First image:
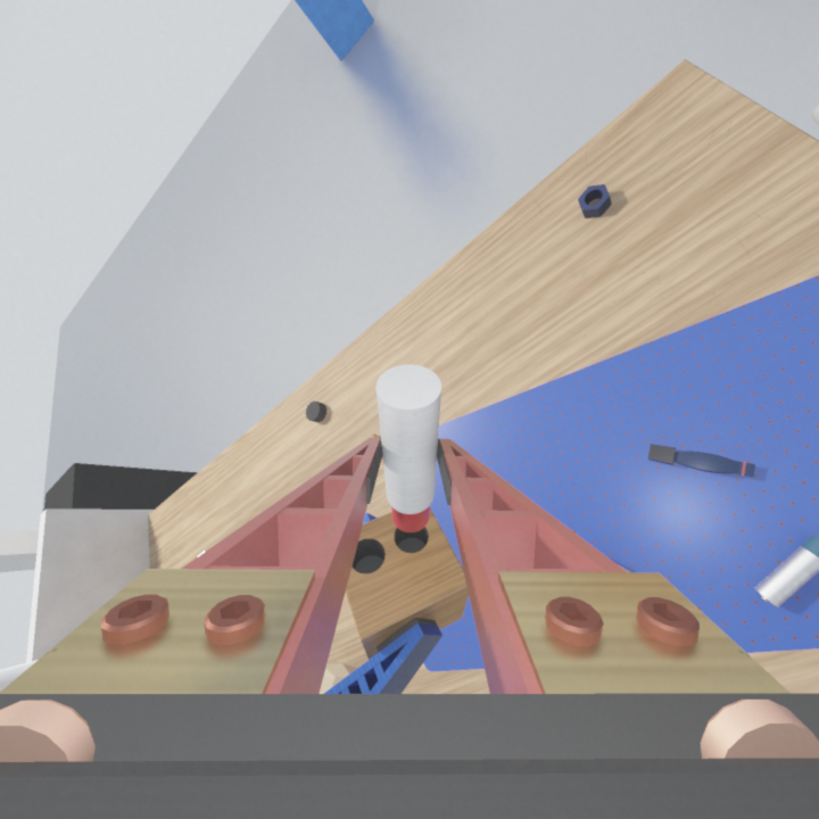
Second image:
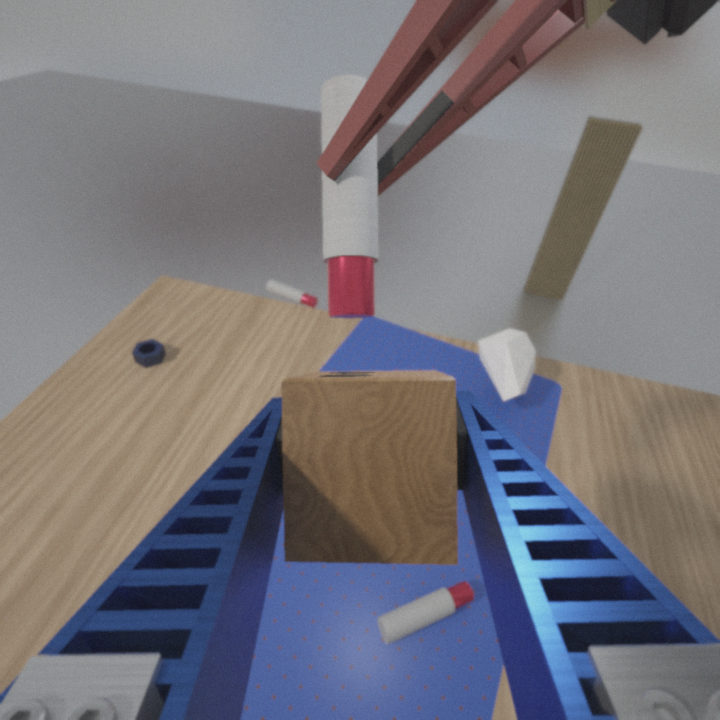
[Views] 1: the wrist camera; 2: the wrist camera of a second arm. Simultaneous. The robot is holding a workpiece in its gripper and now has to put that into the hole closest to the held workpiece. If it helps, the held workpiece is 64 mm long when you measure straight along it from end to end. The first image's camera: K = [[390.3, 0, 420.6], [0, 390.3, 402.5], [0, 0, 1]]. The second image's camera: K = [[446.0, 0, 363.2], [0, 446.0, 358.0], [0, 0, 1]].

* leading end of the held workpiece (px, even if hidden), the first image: (410, 515)
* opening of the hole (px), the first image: (411, 536)
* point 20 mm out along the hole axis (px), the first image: (410, 510)
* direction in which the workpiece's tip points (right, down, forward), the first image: [-0.01, 0.70, 0.72]
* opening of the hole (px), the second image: (352, 372)
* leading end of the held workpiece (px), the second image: (351, 316)
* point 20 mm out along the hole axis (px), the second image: (351, 302)
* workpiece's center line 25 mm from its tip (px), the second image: (350, 229)
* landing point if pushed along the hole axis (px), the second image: (352, 372)
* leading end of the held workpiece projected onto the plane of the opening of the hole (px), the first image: (411, 536)
